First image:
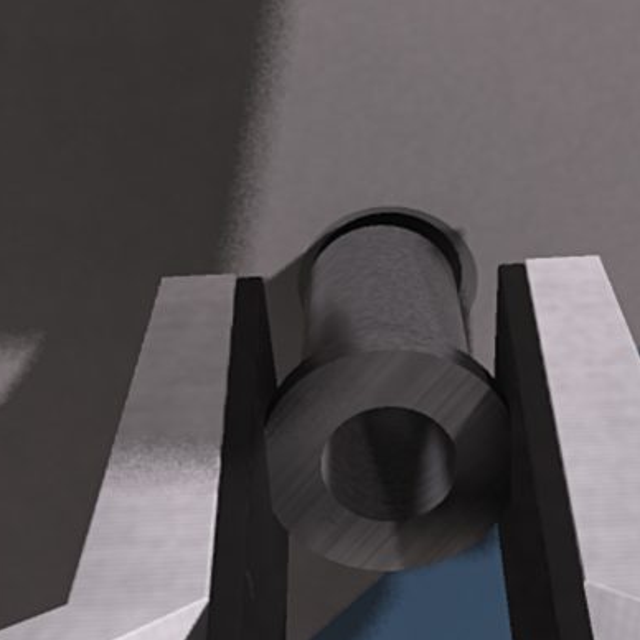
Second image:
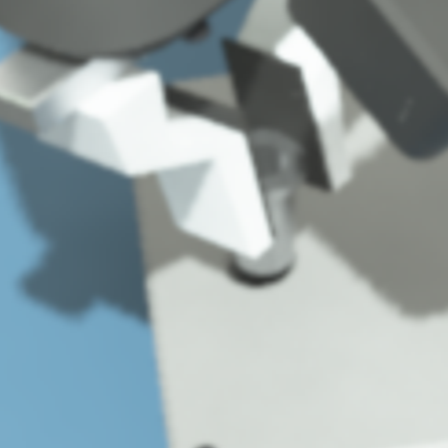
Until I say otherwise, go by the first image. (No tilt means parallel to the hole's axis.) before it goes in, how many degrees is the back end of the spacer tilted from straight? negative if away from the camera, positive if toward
+8.1°
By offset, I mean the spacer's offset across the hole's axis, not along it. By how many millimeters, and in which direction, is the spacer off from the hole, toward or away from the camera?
0.9 mm toward the camera
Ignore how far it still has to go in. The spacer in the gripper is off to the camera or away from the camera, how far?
To the camera, 0.9 mm.
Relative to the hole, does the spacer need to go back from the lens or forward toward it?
Back from the lens, 0.9 mm.
